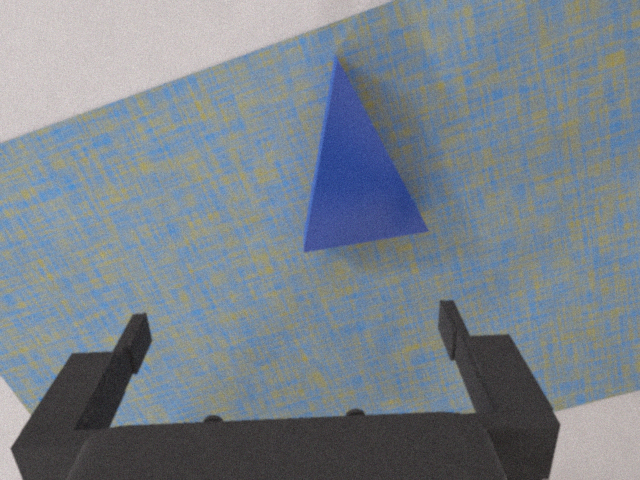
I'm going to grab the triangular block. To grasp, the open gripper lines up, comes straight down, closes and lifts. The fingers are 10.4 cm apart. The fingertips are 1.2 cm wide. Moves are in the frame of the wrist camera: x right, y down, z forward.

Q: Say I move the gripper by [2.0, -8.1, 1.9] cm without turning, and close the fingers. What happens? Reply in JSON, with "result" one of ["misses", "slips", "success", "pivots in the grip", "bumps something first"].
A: {"result": "success"}

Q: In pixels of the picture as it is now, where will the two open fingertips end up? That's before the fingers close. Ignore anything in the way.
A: [216, 114] and [478, 103]

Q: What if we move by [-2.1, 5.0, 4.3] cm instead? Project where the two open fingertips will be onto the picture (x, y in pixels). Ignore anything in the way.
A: [133, 424] and [368, 414]

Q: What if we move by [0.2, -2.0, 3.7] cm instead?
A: [181, 265] and [422, 255]

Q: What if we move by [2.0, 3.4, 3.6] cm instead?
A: [224, 392] and [467, 381]

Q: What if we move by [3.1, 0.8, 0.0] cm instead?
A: [236, 350] and [525, 337]

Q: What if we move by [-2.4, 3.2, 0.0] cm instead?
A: [83, 415] and [372, 403]

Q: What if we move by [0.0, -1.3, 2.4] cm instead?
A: [169, 285] and [425, 274]
